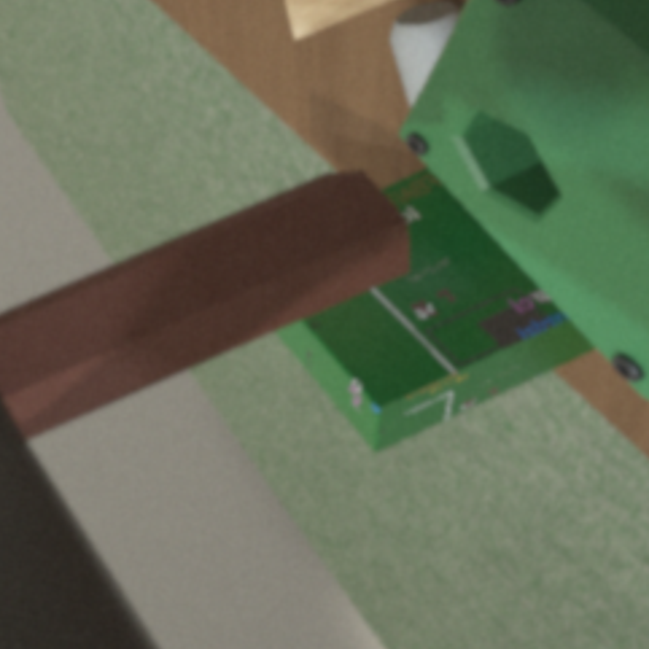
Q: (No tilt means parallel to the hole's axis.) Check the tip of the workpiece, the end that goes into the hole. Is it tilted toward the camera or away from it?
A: Away from it
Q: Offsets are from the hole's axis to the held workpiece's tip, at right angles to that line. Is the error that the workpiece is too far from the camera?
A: No
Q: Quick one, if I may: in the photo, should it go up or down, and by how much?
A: Down, 1.5 mm
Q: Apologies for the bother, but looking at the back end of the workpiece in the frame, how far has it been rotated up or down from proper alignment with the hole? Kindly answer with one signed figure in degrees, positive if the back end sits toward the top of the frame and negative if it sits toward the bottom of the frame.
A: +2°
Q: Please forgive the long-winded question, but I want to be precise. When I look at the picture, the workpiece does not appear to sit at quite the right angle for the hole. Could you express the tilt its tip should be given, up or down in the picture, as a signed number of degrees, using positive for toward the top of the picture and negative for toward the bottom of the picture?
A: +2°
